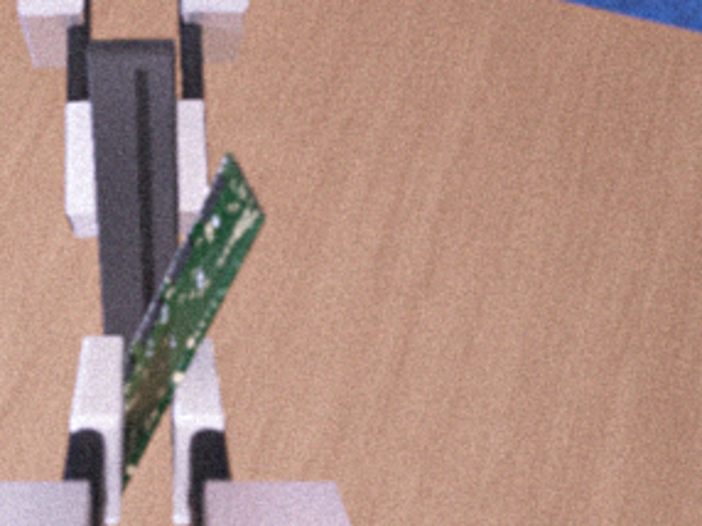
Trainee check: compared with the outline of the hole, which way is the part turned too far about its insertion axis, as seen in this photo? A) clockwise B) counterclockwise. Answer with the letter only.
A
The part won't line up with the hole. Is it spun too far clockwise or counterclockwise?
It's spun 26° too far clockwise.
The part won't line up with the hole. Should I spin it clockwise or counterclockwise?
Spin it 26° counterclockwise.
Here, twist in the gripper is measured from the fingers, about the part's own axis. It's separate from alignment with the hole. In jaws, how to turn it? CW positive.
-25°
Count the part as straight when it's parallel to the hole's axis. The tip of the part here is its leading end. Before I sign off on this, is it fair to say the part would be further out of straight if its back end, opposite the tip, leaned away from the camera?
No
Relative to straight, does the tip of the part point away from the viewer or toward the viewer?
away
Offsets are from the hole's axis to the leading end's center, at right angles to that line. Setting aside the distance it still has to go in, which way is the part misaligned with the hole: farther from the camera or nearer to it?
Farther
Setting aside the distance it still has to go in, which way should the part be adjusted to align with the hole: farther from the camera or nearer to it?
Nearer
